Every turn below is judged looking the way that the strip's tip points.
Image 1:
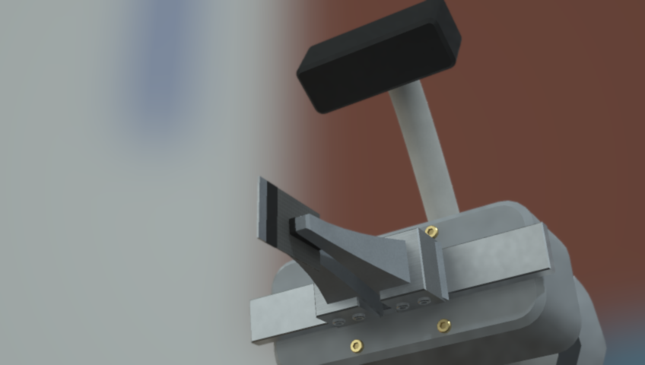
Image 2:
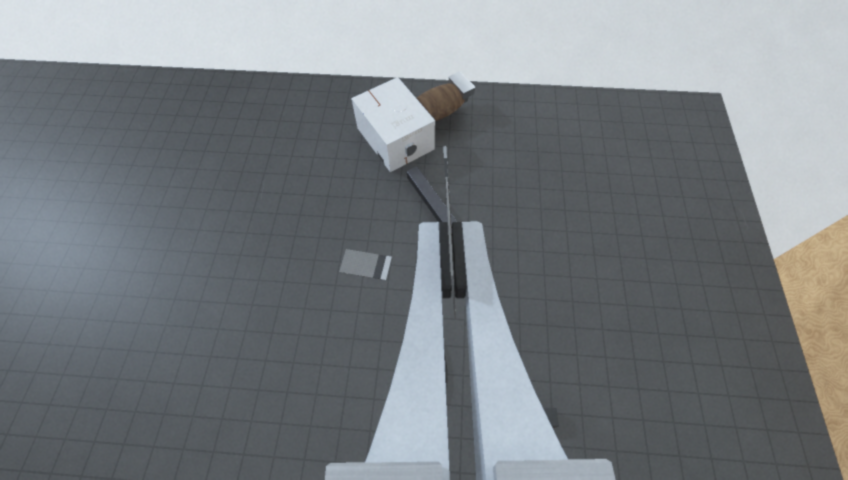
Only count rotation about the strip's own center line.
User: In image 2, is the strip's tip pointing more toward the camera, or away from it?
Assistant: away
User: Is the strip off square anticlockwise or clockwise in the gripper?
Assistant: anticlockwise
